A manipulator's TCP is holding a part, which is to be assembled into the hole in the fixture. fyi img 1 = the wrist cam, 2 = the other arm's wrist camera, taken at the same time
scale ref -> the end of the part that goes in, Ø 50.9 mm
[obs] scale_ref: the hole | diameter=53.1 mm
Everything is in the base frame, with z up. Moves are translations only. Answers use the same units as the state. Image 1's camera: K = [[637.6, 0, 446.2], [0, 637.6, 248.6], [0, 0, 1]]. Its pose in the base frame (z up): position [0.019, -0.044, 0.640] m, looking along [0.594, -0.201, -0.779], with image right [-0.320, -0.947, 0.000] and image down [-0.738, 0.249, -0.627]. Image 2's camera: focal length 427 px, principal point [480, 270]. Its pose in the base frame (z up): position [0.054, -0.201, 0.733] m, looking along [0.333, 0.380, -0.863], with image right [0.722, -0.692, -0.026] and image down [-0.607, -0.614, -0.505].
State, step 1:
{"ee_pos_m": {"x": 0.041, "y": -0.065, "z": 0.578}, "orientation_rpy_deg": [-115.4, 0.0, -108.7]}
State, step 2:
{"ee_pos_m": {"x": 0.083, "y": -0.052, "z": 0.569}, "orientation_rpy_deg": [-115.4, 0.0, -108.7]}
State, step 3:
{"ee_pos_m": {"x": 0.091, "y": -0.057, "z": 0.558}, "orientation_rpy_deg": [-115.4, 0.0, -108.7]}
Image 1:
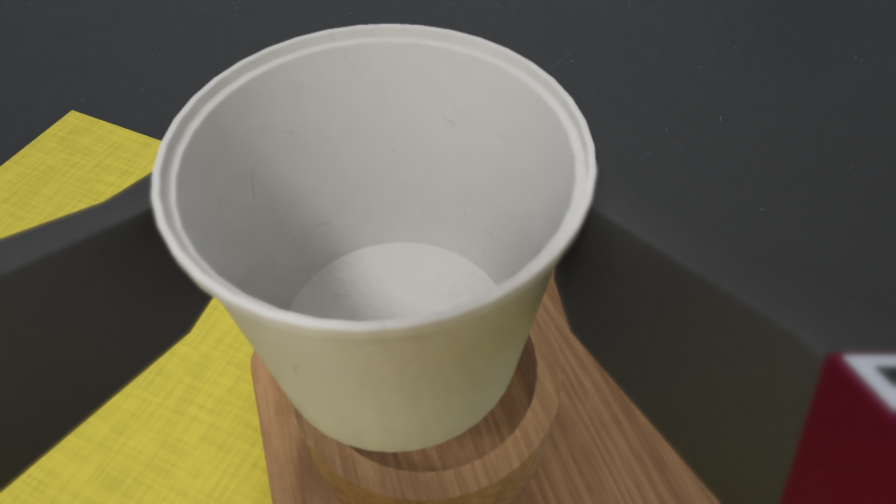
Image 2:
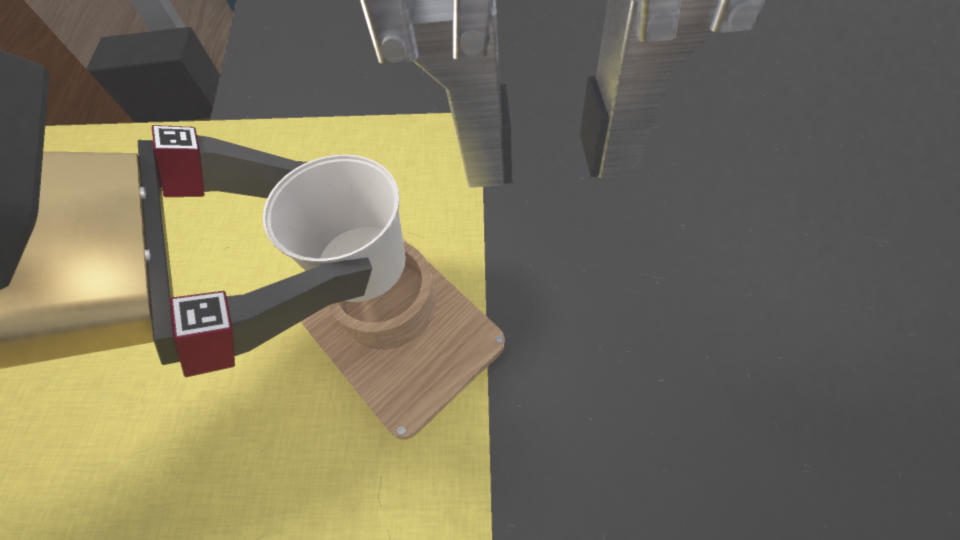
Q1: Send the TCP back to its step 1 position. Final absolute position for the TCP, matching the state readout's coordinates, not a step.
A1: {"x": 0.041, "y": -0.065, "z": 0.578}
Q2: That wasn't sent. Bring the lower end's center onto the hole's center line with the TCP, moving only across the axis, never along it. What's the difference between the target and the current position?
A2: {"x": 0.002, "y": -0.006, "z": 0.000}
